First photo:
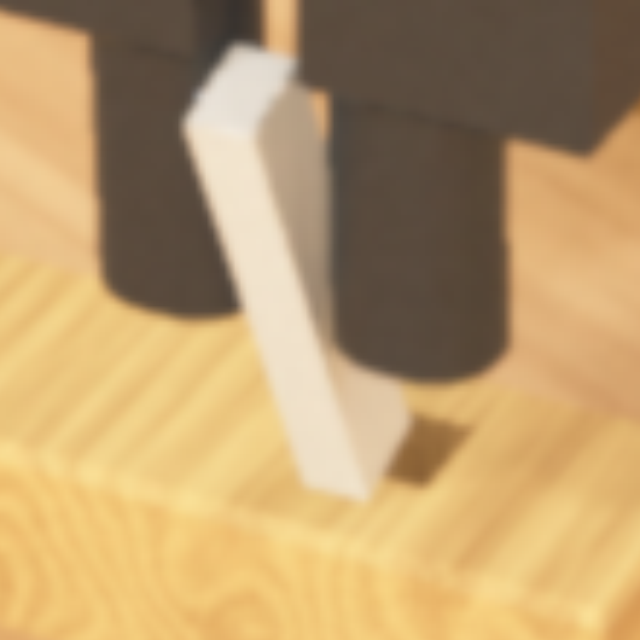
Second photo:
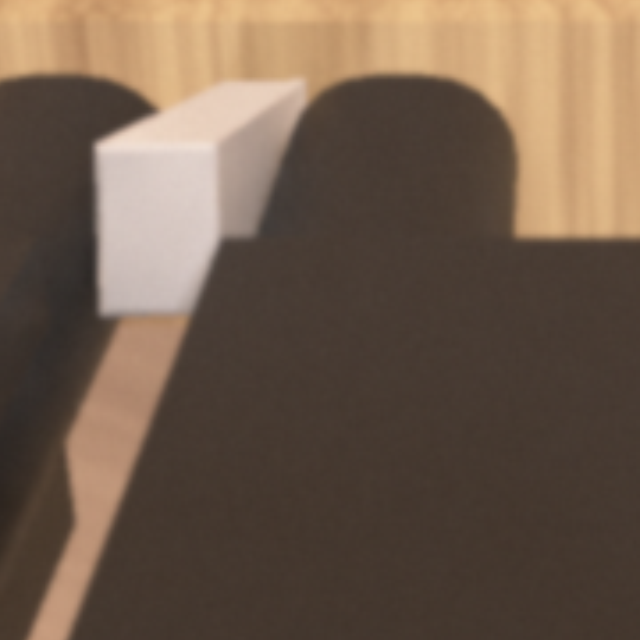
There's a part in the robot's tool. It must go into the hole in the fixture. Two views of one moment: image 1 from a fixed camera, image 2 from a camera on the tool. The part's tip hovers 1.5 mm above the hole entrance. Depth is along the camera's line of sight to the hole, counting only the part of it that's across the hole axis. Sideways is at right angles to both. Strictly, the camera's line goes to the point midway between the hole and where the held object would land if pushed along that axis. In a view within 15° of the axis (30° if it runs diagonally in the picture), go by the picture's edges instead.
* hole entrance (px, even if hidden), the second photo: [238, 188]
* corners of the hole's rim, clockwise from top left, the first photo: [401, 407], [477, 428], [425, 489], [349, 468]
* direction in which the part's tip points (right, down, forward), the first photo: [0.18, 0.72, 0.67]

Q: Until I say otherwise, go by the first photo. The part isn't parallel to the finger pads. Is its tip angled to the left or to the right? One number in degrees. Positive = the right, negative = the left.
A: 3
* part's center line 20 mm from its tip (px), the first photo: [306, 291]
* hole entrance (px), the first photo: [413, 448]
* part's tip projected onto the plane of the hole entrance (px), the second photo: [270, 130]

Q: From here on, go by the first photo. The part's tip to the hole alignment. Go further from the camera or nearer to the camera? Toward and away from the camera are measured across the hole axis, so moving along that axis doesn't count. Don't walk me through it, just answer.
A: further

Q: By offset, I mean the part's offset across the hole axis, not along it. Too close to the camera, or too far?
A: Too close.
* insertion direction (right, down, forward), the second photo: [0.00, -0.41, 0.91]
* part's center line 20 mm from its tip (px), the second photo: [226, 172]
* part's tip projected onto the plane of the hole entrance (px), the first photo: [358, 470]

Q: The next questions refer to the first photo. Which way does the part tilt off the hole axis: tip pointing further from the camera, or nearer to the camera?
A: further

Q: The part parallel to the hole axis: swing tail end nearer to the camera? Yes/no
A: no
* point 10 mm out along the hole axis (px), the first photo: [411, 343]
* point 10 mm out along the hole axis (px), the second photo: [214, 252]
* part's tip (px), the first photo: [358, 455]
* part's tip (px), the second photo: [266, 138]
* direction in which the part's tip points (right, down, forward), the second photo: [-0.05, -0.10, 0.99]
